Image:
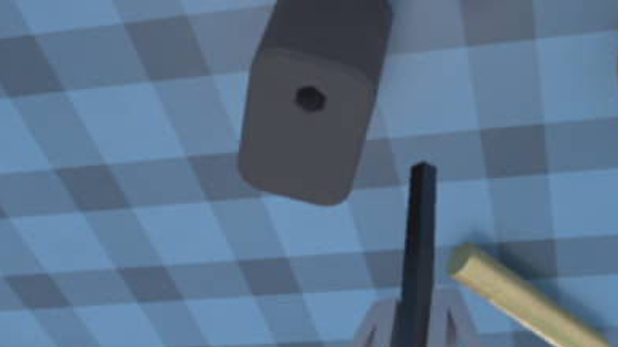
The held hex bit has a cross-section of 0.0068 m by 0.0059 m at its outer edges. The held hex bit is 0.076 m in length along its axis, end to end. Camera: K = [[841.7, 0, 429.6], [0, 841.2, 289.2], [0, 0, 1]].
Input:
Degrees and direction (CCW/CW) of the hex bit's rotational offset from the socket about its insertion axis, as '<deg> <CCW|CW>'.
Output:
15.1 CCW
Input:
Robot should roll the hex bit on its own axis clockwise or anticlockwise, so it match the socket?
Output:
clockwise
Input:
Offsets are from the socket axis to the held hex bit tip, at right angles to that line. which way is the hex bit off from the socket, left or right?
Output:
right
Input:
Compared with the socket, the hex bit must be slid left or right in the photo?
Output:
Left
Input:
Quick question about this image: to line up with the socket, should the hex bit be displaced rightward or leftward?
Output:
It should be displaced leftward.
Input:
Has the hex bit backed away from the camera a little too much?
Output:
Yes
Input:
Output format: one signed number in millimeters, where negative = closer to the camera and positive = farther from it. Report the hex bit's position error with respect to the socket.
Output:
4.4
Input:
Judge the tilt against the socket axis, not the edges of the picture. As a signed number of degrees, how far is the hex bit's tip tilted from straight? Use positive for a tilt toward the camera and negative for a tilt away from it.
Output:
-10.1°
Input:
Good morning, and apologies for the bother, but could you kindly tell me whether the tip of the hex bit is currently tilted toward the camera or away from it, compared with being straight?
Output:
Away
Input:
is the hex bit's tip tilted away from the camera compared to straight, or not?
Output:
yes
